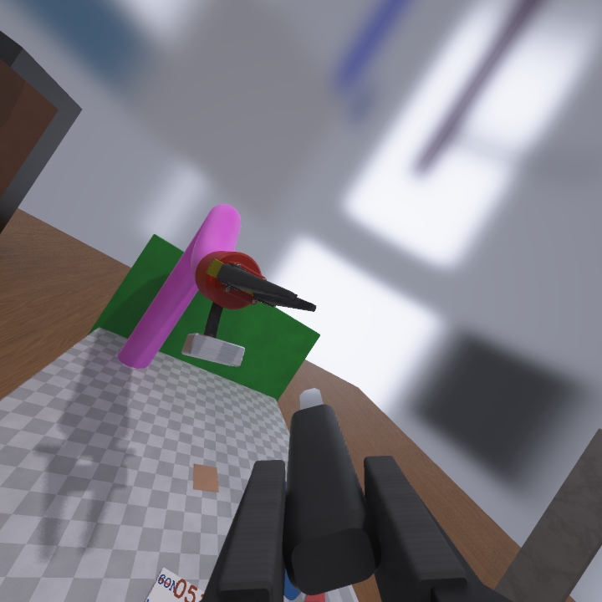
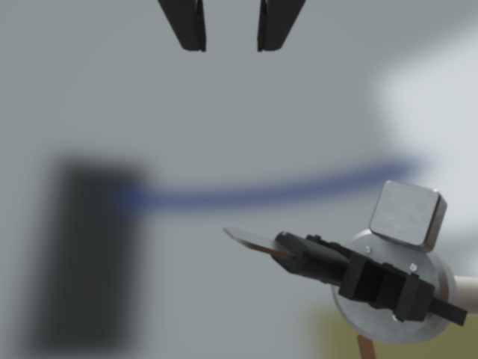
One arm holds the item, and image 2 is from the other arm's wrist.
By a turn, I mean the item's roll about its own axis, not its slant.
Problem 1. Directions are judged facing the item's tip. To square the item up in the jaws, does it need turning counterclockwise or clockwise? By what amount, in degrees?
Counterclockwise, 12.6 deg
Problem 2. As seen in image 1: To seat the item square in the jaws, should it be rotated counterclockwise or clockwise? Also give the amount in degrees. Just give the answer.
Clockwise, 12.6 deg
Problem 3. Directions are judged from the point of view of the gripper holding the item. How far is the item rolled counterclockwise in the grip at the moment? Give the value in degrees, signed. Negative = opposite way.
12.6
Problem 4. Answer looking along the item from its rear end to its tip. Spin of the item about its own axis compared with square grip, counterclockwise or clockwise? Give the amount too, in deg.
Counterclockwise, 12.6 deg
